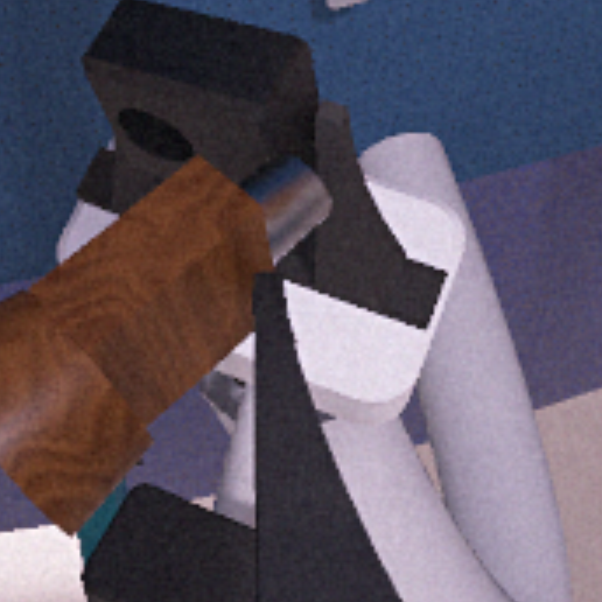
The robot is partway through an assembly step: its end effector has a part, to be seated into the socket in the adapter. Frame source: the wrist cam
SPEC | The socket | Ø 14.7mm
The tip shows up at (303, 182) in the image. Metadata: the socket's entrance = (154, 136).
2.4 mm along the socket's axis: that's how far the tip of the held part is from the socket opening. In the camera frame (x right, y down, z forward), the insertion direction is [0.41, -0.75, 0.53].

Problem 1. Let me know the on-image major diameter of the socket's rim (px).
84 px
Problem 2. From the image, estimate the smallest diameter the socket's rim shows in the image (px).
35 px
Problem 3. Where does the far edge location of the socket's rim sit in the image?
(148, 152)
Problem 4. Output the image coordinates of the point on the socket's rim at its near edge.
(160, 119)
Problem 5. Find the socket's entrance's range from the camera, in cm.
16.3 cm
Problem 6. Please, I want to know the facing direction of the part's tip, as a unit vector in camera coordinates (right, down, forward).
[0.72, -0.56, 0.42]
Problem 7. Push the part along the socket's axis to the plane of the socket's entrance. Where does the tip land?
(309, 170)
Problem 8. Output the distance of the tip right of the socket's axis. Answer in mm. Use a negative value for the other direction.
25.1
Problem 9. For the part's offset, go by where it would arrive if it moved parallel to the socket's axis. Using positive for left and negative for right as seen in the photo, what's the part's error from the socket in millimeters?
-25.1 mm
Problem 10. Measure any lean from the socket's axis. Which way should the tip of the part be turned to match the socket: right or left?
Left
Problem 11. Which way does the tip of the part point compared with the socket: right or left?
Right
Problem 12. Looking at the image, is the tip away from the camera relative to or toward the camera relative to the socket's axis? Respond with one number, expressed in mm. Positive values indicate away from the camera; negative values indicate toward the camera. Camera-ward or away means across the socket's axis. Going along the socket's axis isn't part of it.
-16.4
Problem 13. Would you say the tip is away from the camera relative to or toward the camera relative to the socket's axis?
toward
